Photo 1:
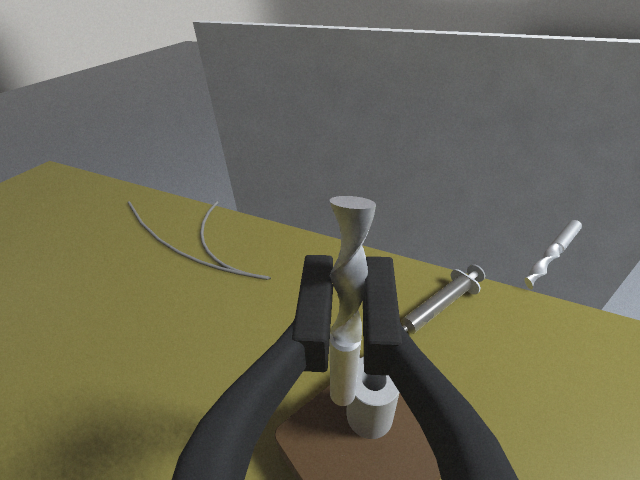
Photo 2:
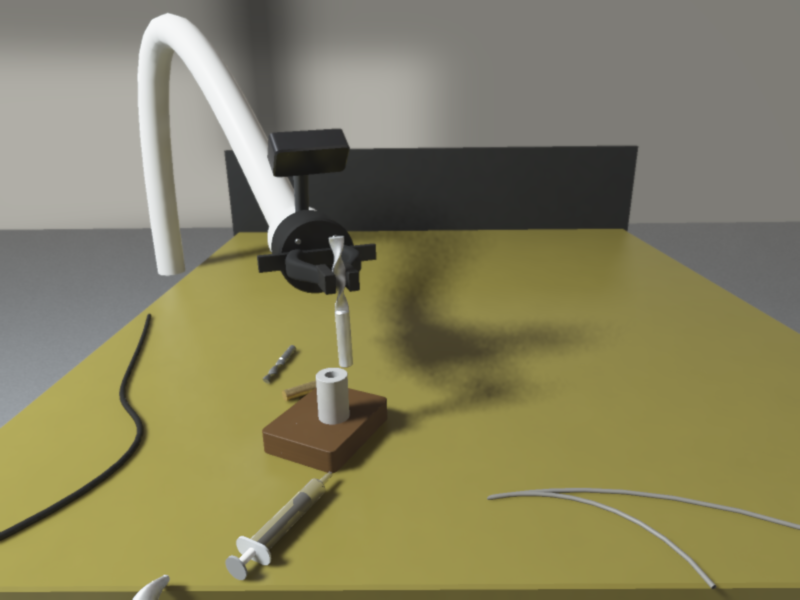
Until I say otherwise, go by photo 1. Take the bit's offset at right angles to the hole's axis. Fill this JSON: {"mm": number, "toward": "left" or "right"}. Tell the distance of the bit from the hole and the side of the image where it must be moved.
{"mm": 14, "toward": "right"}
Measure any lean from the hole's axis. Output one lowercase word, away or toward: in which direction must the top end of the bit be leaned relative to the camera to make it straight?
away
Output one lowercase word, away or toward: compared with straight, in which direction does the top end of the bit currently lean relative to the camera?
toward
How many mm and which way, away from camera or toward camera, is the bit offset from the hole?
10 mm toward the camera.
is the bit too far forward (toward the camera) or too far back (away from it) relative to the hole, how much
too far forward, 10 mm
